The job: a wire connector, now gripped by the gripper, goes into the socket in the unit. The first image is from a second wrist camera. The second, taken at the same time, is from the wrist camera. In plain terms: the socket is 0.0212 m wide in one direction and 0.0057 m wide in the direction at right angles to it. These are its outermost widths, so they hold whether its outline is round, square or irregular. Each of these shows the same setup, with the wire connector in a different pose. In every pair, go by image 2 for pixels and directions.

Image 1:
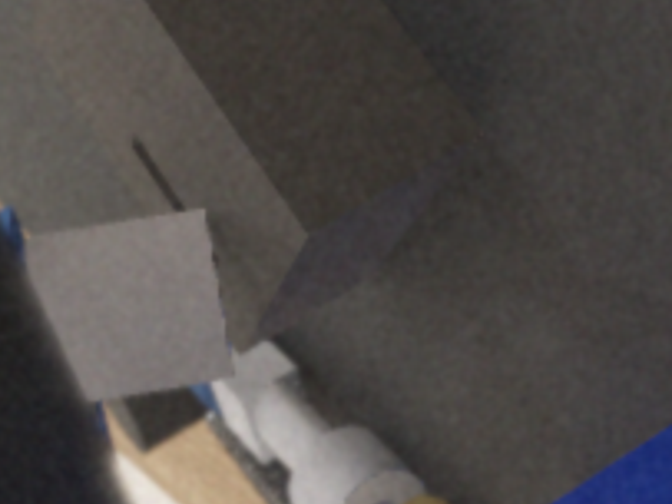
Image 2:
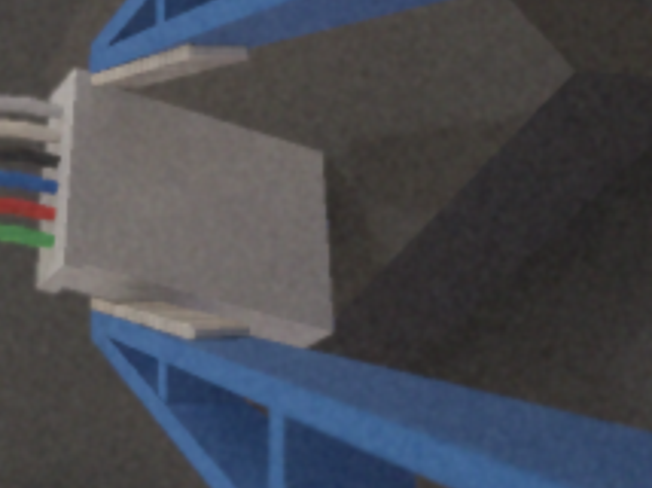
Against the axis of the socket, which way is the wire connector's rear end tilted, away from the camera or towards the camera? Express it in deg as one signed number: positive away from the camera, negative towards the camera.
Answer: 13.9
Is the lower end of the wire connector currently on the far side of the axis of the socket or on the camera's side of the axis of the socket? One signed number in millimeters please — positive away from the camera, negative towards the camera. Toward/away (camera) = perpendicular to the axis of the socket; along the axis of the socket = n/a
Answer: -15.7
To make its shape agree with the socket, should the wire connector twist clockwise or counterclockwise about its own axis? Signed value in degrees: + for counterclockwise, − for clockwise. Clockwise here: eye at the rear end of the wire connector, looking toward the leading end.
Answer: 16.8

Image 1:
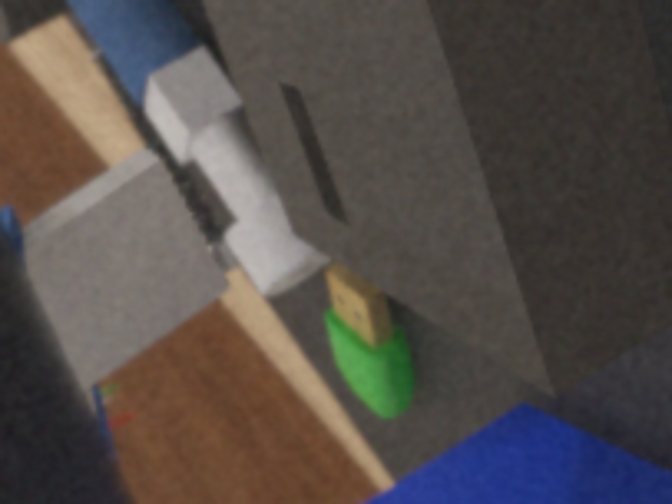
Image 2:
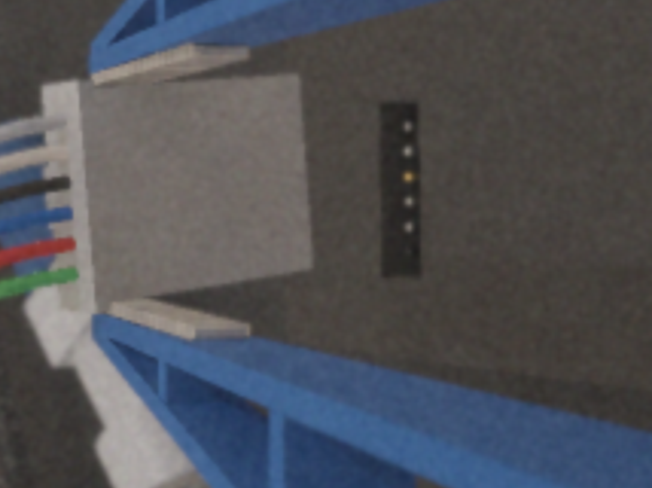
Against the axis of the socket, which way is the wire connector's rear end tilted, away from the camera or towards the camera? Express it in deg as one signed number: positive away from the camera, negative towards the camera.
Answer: 0.3
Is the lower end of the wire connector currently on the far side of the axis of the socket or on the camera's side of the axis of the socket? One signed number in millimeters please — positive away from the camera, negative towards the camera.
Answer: -1.5
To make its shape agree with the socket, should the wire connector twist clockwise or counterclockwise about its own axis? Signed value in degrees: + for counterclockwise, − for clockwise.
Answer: 0.4

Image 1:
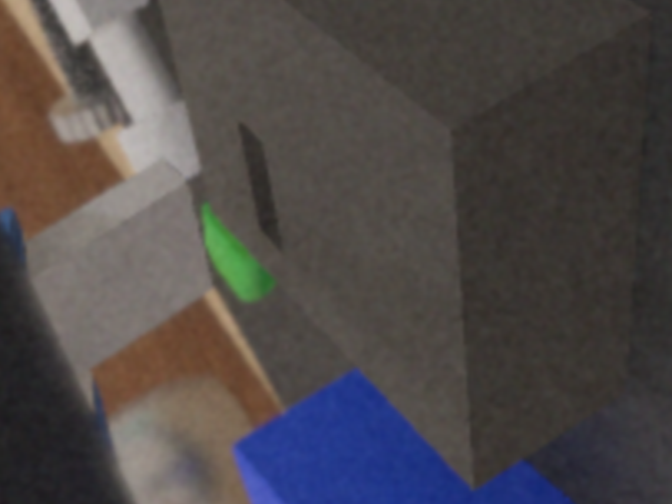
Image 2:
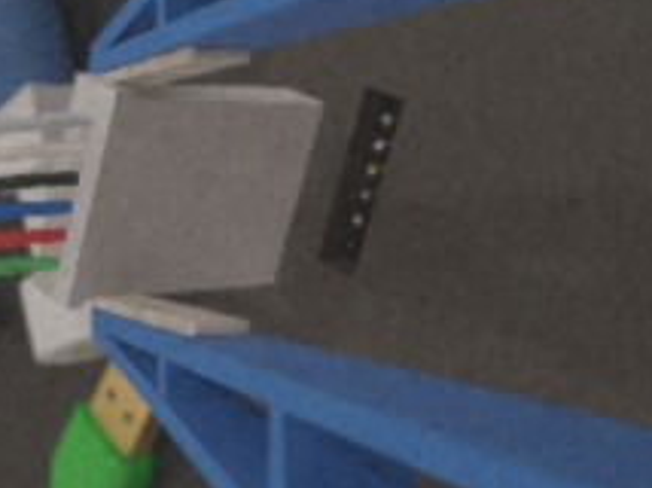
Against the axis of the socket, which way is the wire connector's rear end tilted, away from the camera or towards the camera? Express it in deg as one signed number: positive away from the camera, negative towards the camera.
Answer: -3.1
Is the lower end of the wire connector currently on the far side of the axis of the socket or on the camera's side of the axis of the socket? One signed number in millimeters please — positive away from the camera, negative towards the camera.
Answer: 2.0
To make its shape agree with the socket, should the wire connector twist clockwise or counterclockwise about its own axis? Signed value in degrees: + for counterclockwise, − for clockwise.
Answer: 1.0
